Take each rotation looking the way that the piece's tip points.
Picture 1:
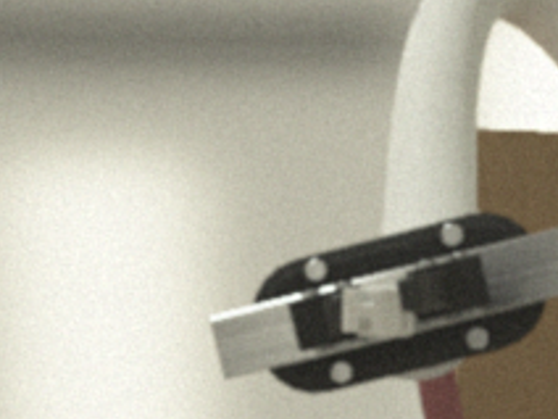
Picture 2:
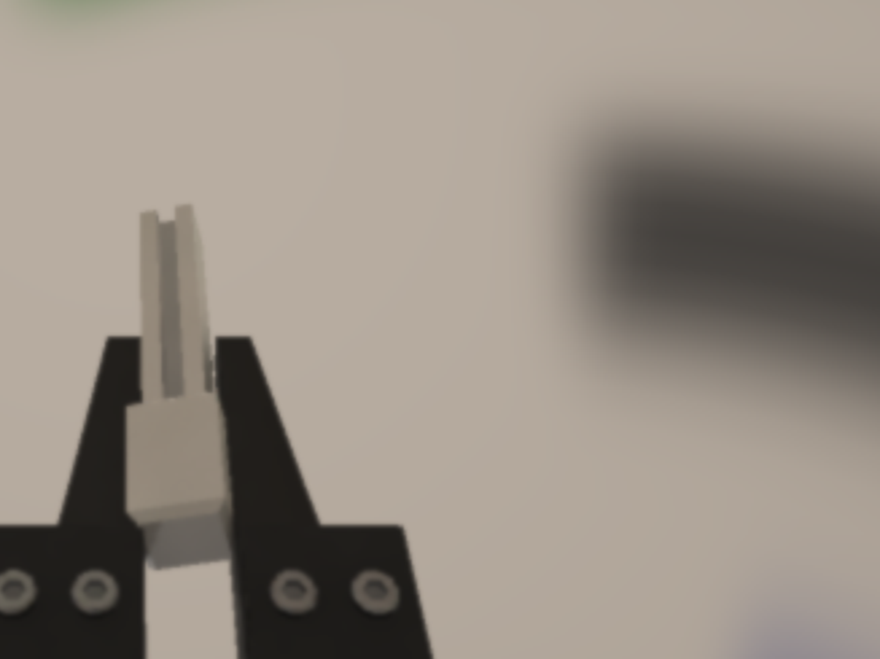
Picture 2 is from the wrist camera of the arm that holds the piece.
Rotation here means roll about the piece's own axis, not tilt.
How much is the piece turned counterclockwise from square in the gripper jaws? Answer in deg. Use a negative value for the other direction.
+14
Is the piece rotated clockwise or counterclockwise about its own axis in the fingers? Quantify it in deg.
Counterclockwise, 14 degrees
